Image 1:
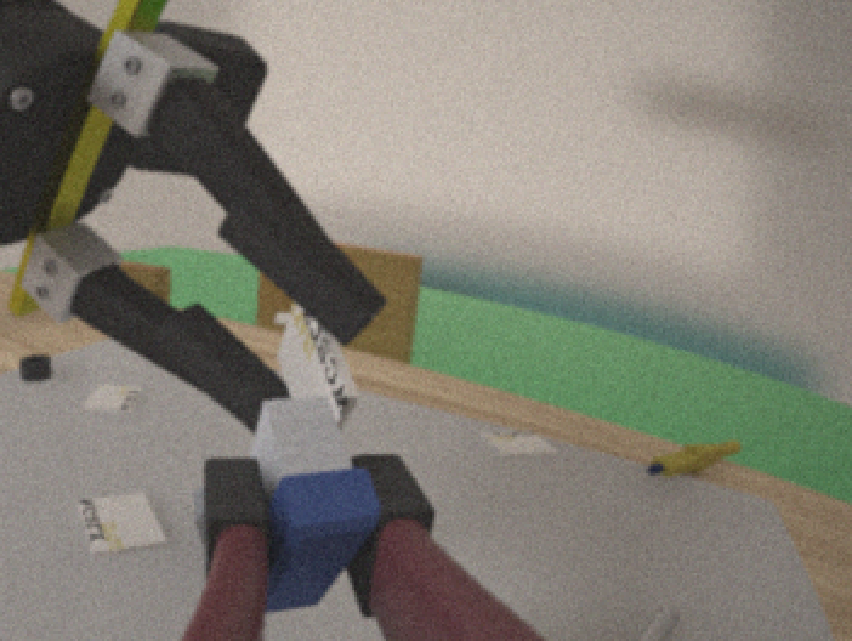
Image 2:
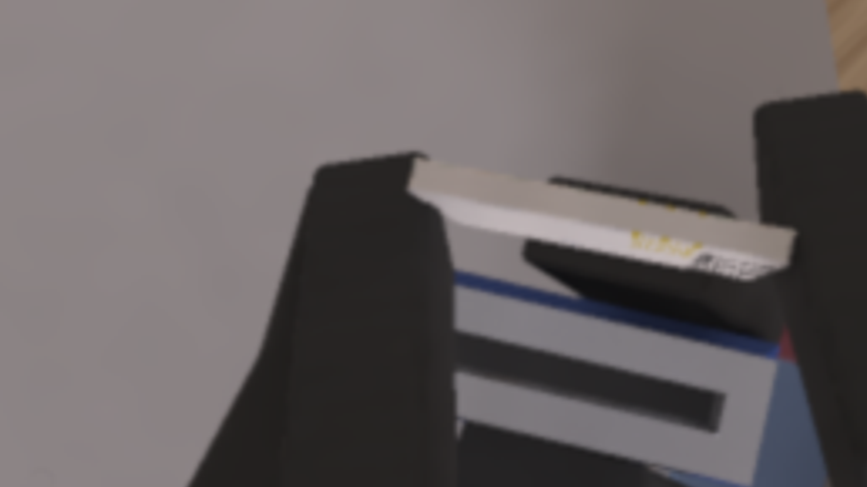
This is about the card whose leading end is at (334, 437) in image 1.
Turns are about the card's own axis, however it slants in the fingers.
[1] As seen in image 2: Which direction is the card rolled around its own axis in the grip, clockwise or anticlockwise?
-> Clockwise

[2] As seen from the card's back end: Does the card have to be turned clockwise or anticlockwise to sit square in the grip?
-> Anticlockwise

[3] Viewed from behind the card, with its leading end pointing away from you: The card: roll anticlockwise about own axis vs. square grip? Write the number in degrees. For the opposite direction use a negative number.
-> -19

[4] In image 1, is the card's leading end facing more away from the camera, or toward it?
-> Toward
